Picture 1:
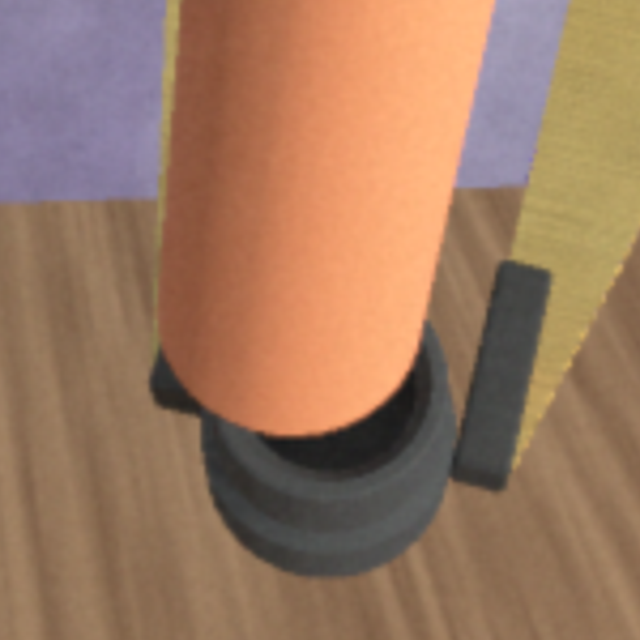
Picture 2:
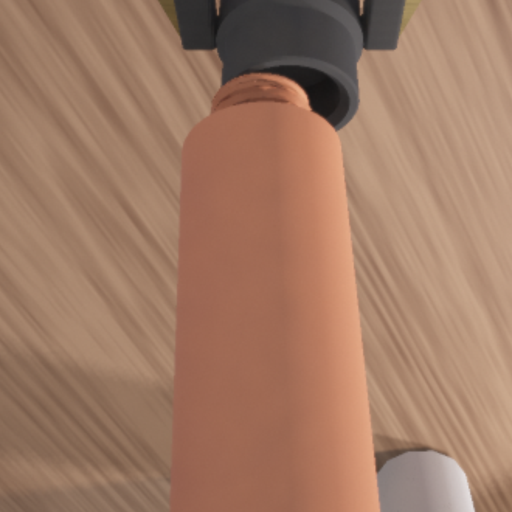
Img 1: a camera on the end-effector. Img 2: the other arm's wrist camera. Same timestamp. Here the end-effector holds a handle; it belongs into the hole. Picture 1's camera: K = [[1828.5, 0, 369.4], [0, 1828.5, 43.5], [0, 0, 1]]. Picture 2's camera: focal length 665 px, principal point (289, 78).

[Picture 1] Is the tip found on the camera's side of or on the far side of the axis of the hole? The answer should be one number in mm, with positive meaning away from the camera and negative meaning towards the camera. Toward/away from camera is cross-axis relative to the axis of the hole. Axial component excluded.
+2.1
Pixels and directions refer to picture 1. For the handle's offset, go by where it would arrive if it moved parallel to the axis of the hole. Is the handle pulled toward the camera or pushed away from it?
pushed
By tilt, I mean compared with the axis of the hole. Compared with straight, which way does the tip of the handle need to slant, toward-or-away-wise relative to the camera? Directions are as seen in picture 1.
Away from the camera
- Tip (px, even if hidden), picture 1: (282, 356)
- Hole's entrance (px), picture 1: (328, 380)
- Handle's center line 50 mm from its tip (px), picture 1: (326, 63)
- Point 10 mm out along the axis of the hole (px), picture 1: (329, 340)
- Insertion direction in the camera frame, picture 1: [-0.03, 0.51, 0.86]
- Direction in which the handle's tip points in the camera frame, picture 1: [-0.10, 0.56, 0.83]
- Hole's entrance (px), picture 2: (289, 104)
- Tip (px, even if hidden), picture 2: (260, 105)
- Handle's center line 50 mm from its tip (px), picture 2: (272, 452)
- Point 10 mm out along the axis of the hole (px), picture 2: (289, 156)
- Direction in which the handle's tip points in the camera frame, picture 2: [-0.06, -0.71, 0.70]
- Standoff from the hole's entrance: 0.9 mm
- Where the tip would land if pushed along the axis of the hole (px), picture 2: (260, 101)
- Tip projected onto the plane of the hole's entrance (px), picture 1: (282, 359)
